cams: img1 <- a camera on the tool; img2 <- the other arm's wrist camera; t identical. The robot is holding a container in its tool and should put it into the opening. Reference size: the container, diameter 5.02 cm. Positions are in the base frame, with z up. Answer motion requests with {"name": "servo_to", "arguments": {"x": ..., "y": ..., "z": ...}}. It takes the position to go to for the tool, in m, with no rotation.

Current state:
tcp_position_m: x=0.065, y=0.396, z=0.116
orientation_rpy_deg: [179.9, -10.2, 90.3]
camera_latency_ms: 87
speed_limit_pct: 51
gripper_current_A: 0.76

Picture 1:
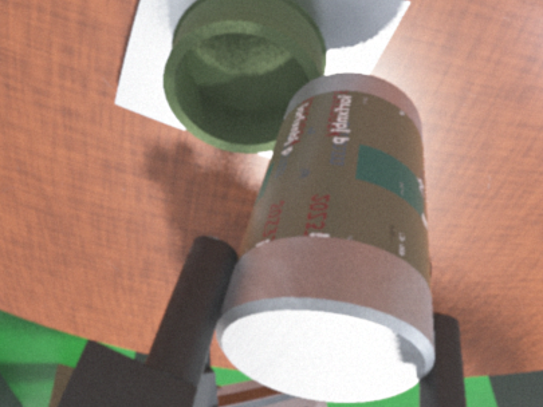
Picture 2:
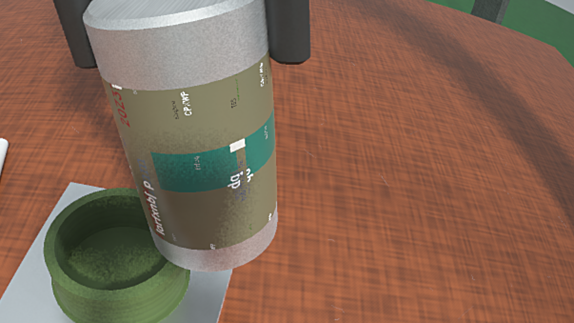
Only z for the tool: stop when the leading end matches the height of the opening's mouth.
{"name": "servo_to", "arguments": {"x": 0.065, "y": 0.396, "z": 0.105}}
